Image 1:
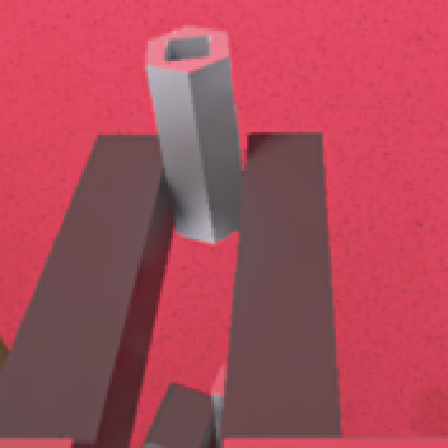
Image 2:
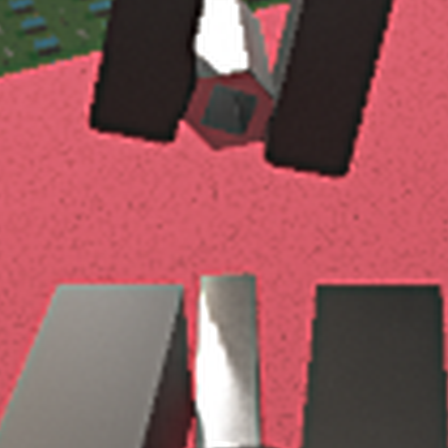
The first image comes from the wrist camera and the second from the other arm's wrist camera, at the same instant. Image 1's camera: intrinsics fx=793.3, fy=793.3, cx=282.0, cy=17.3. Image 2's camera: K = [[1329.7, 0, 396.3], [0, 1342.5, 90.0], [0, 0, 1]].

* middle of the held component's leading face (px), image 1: (212, 216)
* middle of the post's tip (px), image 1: (231, 382)
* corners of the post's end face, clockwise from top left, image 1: (222, 364), (251, 371), (241, 400), (210, 392)
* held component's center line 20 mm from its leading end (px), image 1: (198, 118)
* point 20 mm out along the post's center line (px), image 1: (225, 313)
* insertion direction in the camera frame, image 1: [0.03, 0.86, 0.50]
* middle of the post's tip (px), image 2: (229, 298)
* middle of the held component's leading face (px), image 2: (229, 110)
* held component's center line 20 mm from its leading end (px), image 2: (223, 58)
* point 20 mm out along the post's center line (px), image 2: (229, 209)
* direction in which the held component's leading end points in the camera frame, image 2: [0.17, 0.39, -0.90]
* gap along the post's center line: 45.9 mm
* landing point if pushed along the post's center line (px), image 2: (229, 287)
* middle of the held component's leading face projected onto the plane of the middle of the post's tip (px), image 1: (229, 388)

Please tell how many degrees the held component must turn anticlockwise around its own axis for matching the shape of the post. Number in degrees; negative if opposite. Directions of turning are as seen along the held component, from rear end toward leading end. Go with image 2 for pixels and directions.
-23

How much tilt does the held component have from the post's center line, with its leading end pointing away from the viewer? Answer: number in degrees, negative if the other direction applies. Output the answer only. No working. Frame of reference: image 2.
-1

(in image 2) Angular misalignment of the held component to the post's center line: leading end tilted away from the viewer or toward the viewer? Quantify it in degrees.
1° toward

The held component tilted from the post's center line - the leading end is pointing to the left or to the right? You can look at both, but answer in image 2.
right

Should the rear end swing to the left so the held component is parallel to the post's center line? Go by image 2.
no

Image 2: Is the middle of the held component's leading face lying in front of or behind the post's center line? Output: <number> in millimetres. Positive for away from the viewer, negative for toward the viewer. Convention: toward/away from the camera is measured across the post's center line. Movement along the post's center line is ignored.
-1.4

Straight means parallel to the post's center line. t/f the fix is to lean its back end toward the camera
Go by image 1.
true

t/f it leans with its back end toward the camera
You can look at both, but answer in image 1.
false
